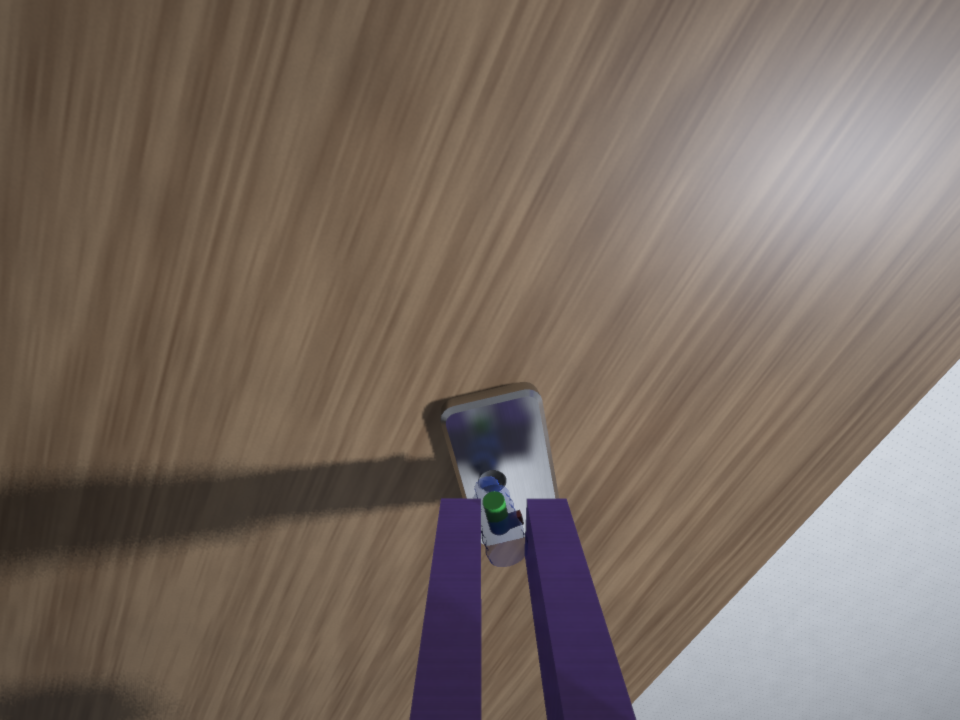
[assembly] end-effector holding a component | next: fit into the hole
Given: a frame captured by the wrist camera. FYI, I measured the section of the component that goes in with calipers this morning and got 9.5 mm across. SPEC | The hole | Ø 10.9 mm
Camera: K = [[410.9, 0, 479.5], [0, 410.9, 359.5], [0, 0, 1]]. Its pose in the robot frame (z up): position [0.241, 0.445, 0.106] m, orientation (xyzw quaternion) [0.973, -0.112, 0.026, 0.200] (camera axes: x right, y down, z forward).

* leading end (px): (485, 484)
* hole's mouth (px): (492, 482)
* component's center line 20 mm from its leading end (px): (500, 527)
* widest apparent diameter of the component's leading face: 23 px
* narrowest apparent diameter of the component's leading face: 16 px
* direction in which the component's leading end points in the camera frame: [-0.24, -0.49, 0.84]
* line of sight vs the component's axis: 49 deg
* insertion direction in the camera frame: [-0.09, -0.38, 0.92]
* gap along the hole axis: 0.50 cm
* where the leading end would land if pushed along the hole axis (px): (484, 476)
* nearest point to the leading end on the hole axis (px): (493, 490)
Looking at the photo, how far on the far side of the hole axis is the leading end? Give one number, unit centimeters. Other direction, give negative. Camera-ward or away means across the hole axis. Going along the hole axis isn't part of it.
-0.33
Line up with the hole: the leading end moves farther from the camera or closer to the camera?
farther
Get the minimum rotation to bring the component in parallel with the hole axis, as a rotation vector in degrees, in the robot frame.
[-9, -7, 0]
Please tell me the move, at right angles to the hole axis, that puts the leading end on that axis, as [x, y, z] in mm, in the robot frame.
[2.4, -3.4, 0.0]
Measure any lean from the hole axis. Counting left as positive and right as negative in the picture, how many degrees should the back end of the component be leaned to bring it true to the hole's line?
7°
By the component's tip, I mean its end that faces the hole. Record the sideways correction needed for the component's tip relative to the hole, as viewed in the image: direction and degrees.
Right, 7°
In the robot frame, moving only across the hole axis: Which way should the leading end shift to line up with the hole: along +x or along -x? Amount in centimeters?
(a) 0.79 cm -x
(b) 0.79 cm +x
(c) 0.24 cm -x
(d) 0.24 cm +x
d
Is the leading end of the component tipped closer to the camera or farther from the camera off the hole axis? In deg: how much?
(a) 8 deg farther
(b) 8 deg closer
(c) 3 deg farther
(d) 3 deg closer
b
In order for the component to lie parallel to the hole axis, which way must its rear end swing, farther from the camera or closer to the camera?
closer
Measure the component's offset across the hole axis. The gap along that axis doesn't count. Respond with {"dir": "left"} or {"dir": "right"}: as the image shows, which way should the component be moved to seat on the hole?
{"dir": "right"}
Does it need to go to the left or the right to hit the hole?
right
